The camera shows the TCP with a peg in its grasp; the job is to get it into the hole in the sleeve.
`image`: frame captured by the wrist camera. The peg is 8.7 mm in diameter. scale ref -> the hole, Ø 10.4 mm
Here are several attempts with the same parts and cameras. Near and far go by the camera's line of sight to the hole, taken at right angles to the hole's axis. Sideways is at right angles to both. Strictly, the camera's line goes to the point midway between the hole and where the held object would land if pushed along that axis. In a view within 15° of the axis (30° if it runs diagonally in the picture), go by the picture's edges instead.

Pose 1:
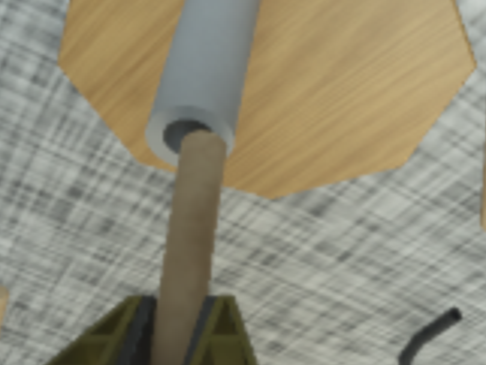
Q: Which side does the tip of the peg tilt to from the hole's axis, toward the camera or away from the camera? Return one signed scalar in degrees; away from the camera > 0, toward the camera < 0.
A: -11
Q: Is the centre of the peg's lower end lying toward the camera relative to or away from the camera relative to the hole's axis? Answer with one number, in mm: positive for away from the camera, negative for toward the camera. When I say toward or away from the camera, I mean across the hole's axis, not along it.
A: -1.6
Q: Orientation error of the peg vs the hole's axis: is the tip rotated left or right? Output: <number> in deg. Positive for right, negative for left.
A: -2
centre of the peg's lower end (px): (205, 138)

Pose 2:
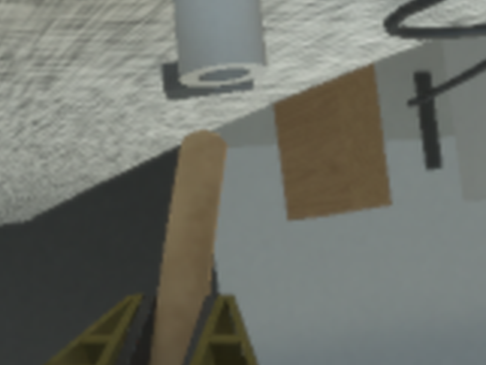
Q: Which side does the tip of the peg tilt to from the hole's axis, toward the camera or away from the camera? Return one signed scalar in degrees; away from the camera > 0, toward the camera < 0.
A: 25
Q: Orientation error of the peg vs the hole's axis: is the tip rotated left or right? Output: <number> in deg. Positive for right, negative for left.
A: 13
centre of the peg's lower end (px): (205, 138)

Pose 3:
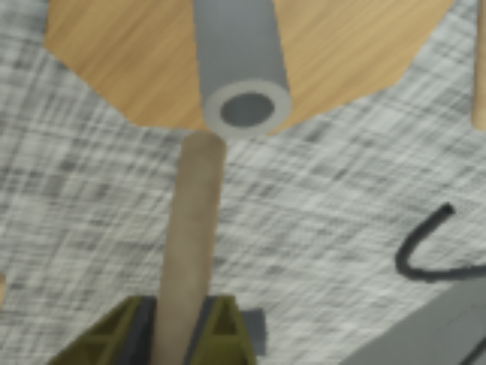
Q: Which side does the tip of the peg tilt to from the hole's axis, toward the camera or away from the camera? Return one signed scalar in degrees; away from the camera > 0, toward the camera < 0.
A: -3
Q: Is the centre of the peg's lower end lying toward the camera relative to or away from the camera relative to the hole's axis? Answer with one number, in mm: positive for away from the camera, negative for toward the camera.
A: 1.8
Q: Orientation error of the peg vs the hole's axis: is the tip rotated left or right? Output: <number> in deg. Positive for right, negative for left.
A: 13
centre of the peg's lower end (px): (205, 138)

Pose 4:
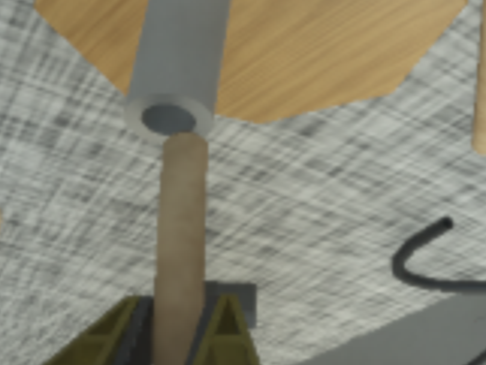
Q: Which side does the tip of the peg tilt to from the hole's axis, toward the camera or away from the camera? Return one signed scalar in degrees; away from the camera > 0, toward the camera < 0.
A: 1
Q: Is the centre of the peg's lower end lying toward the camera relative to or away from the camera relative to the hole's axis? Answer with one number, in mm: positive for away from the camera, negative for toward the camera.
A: 2.9
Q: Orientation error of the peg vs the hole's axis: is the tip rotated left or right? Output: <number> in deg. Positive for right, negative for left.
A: -4
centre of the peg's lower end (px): (186, 140)

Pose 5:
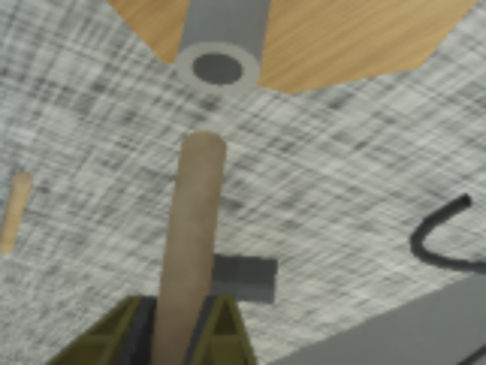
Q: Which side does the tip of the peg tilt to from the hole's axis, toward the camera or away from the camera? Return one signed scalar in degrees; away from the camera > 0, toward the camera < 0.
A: 0
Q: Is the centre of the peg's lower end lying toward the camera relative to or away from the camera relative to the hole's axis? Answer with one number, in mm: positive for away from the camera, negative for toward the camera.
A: 0.0
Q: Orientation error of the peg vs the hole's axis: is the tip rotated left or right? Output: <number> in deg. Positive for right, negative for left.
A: 0
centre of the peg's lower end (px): (205, 138)

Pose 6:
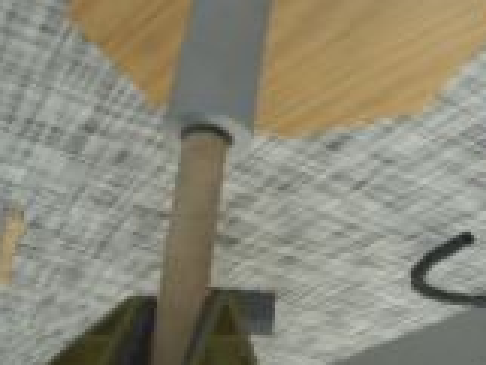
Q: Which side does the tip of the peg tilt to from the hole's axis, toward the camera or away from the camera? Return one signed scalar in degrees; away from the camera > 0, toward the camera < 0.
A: 0
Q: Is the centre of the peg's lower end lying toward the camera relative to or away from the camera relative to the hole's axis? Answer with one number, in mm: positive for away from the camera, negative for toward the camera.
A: 0.1
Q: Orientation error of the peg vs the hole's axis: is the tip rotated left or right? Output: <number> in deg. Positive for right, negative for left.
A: 0
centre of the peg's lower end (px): (206, 139)

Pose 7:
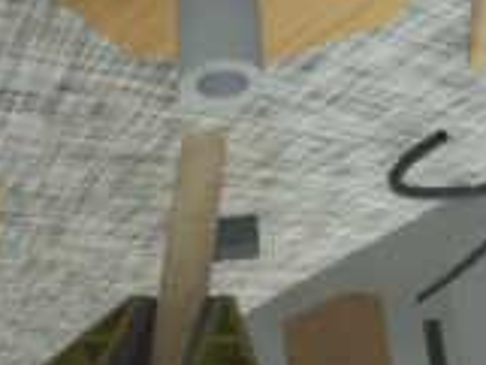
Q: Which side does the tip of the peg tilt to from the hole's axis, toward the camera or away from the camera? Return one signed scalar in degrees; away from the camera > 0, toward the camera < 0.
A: 6
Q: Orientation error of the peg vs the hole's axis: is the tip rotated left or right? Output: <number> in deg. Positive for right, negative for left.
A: 10
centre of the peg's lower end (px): (205, 138)

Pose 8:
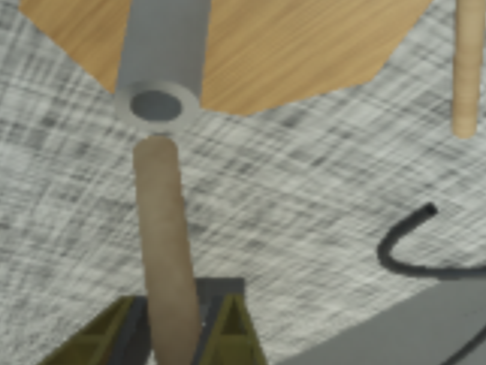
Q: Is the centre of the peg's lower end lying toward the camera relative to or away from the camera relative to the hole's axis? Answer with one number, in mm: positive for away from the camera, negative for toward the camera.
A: 1.5
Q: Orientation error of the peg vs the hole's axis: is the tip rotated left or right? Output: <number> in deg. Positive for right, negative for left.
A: -10
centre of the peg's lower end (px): (154, 144)
